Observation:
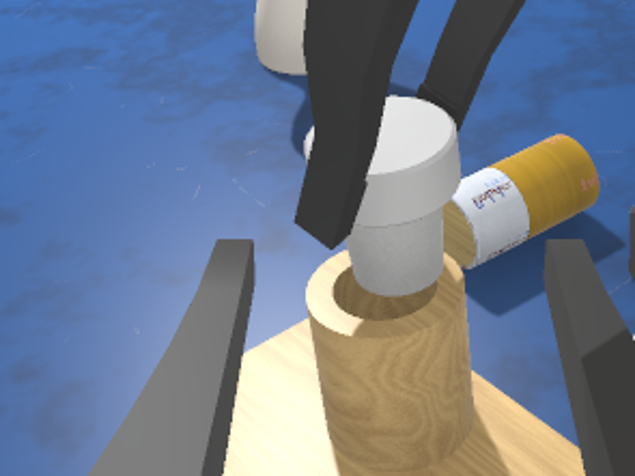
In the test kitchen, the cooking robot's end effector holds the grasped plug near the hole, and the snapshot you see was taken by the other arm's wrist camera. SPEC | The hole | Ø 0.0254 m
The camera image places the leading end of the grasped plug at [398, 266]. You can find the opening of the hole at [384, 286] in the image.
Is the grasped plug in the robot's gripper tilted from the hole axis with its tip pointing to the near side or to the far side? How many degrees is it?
2 deg to the far side

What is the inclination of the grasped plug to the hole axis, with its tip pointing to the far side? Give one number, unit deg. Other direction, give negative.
2

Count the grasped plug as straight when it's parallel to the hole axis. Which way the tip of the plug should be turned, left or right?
It should be turned to the left.

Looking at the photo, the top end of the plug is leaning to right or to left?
left

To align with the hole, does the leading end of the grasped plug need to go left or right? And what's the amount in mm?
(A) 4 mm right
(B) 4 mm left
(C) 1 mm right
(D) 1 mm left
B

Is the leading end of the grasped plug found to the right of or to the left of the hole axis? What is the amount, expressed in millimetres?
4 mm right

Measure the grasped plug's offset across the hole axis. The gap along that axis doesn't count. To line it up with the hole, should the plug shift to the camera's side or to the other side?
the camera's side

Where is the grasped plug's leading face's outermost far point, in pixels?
[395, 240]

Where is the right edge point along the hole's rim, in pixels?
[437, 280]

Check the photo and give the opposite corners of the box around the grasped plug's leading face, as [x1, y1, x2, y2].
[354, 239, 443, 296]

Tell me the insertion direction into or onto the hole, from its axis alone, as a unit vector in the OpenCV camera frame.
[0.10, 0.85, 0.52]

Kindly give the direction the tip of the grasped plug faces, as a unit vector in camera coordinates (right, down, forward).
[0.12, 0.83, 0.54]

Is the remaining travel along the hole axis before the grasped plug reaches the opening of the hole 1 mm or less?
Yes

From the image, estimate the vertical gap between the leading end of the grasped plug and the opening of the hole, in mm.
1

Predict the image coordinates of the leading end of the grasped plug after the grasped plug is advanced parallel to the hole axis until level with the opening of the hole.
[399, 268]
